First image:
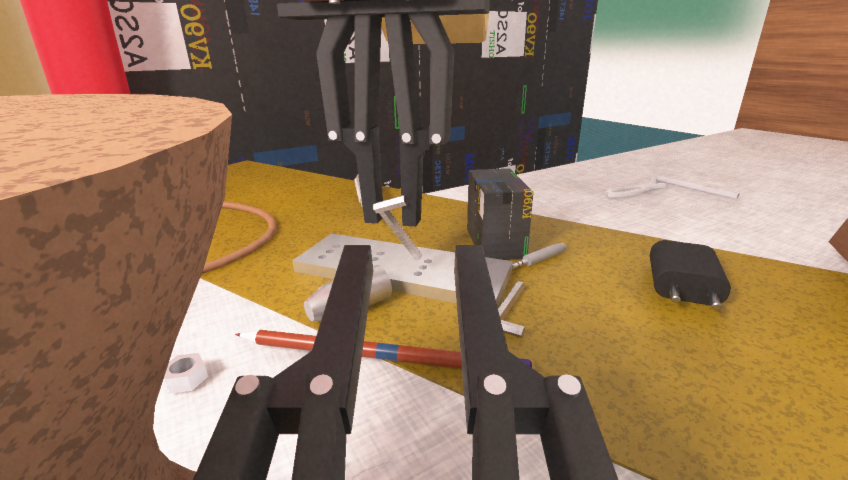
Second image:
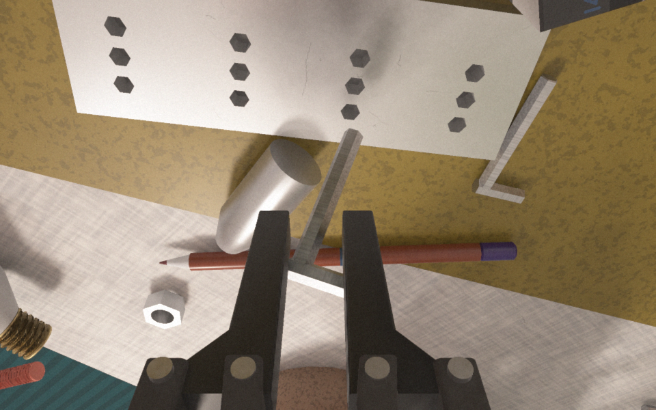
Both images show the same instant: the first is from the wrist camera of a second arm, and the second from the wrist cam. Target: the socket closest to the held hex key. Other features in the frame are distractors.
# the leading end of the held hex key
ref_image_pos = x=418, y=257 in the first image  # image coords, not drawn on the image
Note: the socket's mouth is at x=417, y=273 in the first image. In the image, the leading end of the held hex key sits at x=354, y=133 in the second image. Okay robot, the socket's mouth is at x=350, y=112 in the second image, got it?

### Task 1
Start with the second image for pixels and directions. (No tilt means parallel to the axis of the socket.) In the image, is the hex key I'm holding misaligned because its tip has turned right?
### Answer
Yes

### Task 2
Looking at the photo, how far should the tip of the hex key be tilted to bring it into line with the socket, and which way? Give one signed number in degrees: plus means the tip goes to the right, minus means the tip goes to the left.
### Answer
-22.4°

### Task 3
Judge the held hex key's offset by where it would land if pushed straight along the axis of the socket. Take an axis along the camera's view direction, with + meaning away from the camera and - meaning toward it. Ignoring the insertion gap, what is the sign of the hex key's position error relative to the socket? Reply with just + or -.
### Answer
+

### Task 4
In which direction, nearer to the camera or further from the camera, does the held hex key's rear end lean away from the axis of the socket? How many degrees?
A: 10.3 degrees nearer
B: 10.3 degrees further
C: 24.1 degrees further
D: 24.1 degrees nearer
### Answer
C

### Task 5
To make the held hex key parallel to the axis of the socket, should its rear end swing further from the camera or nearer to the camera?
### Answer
nearer

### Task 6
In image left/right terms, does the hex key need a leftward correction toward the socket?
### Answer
Yes

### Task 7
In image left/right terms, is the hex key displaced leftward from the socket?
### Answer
No

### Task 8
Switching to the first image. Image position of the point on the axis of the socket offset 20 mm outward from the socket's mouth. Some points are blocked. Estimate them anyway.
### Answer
x=417, y=244

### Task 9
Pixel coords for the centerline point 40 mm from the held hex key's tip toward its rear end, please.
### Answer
x=385, y=213

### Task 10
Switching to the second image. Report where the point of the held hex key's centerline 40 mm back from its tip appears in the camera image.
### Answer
x=305, y=253

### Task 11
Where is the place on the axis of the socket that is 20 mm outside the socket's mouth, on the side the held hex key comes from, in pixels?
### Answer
x=352, y=146

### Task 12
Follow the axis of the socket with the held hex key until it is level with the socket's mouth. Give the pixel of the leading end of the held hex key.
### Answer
x=352, y=113

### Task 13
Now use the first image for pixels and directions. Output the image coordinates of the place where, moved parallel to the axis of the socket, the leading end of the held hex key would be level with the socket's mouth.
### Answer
x=418, y=274

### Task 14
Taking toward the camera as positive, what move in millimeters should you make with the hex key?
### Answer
-0.8 mm

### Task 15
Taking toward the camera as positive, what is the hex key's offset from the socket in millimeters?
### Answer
0.8 mm

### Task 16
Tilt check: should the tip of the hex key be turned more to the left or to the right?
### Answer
left
